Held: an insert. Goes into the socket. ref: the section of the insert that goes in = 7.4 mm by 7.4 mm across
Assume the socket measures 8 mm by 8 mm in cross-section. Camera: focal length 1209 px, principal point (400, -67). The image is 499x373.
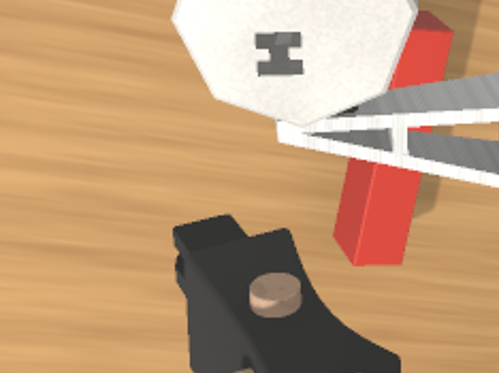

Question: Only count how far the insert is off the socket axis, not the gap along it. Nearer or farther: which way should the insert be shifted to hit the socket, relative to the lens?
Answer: Nearer
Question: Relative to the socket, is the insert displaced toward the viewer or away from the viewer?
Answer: Away from the viewer
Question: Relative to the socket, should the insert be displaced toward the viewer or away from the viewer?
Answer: Toward the viewer
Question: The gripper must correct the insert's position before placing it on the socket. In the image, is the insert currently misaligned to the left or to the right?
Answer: To the left
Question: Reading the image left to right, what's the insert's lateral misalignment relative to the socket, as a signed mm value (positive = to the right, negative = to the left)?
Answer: -3.5 mm
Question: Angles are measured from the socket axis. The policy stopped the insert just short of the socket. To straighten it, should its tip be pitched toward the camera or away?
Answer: Its tip should be pitched toward the camera.
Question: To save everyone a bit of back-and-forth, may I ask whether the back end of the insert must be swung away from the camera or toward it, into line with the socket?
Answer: Away
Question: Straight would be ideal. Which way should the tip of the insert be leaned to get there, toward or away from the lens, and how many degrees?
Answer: Toward the lens, 10°
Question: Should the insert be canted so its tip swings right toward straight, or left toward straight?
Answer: Right
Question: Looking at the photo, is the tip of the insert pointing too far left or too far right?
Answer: It's pointing too far left.
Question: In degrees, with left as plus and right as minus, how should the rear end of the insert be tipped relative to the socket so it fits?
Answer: +27°
